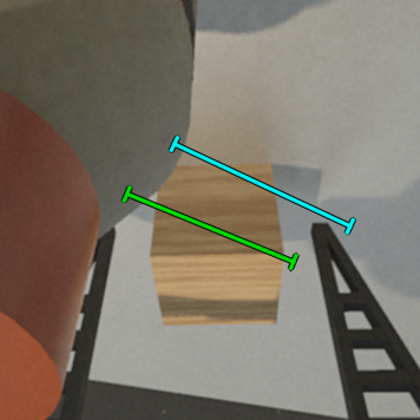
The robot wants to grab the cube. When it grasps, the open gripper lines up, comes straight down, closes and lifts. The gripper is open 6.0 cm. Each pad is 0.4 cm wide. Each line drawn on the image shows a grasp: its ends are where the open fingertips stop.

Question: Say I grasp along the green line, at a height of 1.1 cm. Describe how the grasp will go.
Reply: It's held firmly, and lifts cleanly.
